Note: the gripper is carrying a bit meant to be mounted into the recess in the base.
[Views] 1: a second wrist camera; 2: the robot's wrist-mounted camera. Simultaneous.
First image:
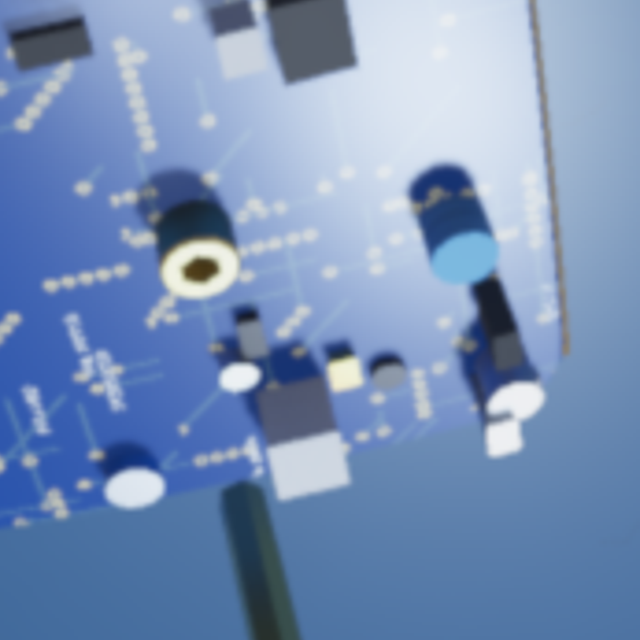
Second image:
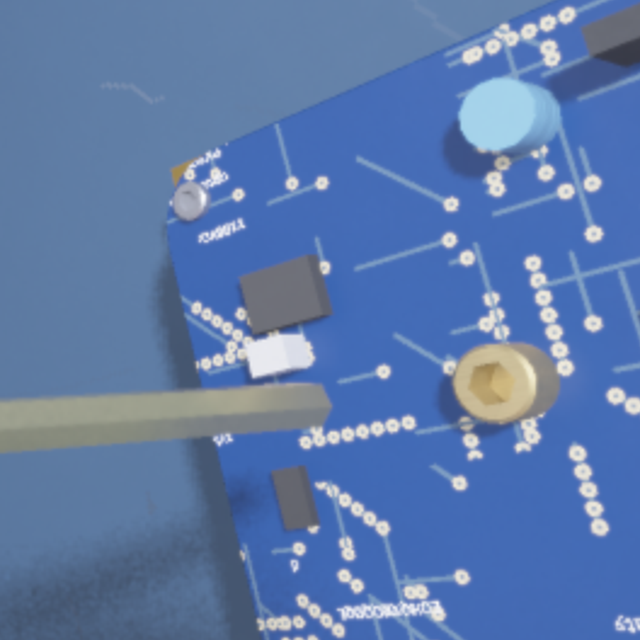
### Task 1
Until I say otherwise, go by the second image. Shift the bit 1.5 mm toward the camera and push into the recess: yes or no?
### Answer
No. Tilt the bit's back end 9° toward the camera, pivoting on its leading end. Turn it 16° counterclockwise, as seen from its back end. Then make that move, and guide it straight in.
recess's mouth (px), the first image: x=200, y=270
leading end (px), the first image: x=240, y=495
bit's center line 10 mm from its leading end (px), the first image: x=259, y=575
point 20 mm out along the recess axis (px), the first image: x=229, y=424
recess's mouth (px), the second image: x=491, y=383
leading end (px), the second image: x=313, y=404
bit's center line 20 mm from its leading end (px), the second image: x=129, y=417
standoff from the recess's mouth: 29.5 mm
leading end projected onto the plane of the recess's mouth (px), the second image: x=475, y=387
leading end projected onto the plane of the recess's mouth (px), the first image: x=197, y=259
